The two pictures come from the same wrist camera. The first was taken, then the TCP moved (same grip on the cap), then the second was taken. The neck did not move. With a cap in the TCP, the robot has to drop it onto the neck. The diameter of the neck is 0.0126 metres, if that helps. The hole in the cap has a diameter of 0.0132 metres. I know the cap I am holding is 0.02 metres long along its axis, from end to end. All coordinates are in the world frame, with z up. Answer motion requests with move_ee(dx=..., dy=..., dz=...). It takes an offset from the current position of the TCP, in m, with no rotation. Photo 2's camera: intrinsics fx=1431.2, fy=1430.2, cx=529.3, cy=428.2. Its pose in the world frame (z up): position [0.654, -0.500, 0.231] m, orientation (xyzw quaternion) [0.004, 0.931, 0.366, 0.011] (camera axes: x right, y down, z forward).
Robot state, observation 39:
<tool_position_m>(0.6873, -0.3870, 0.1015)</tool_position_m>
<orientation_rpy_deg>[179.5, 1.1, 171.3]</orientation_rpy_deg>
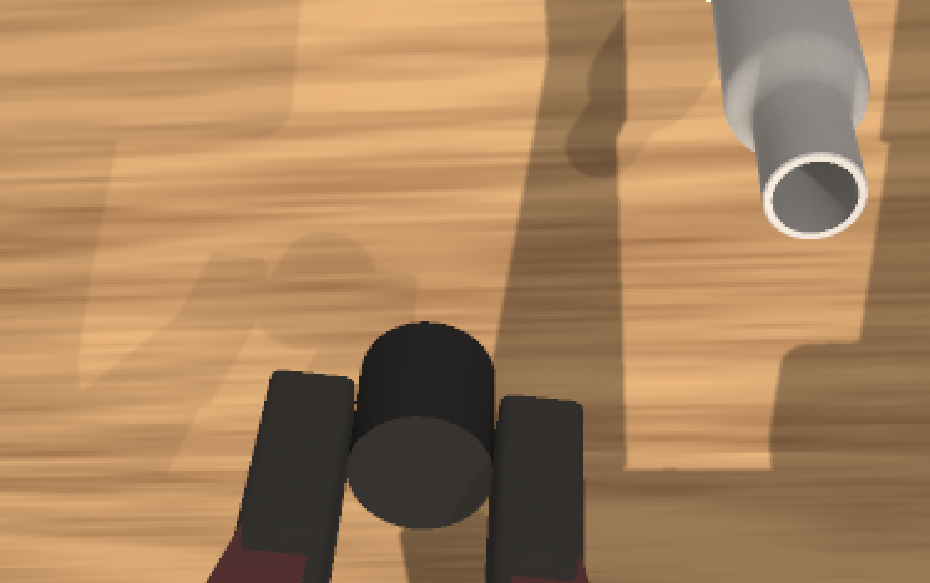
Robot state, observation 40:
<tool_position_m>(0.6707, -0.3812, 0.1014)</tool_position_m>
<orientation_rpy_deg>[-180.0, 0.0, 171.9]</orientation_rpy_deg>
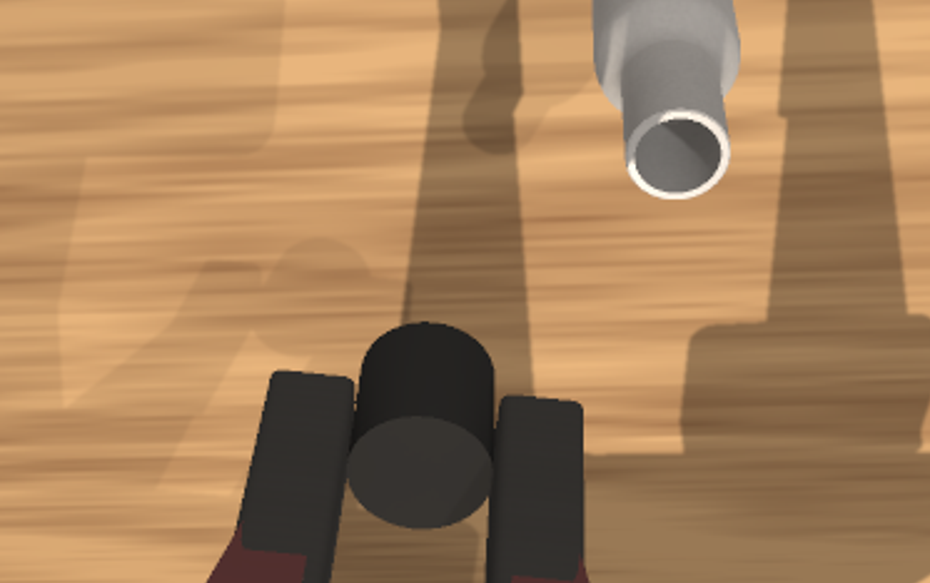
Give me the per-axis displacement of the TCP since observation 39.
(-0.0166, 0.0058, -0.0001)
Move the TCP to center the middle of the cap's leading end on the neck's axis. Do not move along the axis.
move_ee(dx=-0.0311, dy=-0.0285, dz=0.0000)
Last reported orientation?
[-180.0, 0.0, 171.9]
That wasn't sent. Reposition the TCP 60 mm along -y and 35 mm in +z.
move_ee(dx=0.0000, dy=-0.0600, dz=0.0350)
